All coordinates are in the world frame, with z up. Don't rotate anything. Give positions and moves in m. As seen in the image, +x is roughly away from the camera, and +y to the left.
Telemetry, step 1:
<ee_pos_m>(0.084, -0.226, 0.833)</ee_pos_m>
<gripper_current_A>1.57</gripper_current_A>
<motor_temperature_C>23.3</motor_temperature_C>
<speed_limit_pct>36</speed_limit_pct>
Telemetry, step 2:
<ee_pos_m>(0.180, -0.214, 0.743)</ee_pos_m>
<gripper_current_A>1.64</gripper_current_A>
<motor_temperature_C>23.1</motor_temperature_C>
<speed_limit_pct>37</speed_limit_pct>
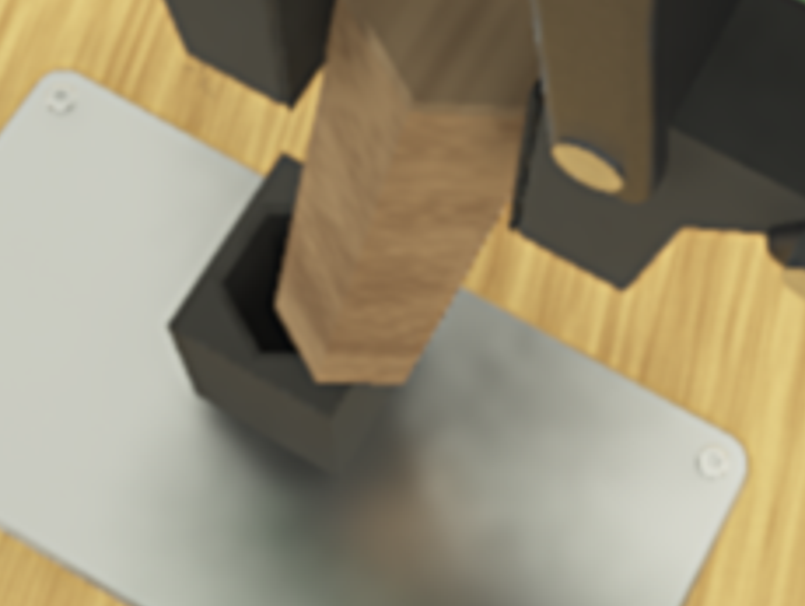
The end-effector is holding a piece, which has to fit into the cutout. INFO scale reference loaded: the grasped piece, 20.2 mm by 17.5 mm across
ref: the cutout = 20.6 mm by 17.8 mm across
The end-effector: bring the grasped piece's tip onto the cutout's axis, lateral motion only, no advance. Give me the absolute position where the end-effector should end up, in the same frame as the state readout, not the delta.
(0.185, -0.207, 0.743)

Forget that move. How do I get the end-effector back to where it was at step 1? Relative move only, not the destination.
(-0.096, -0.012, 0.090)
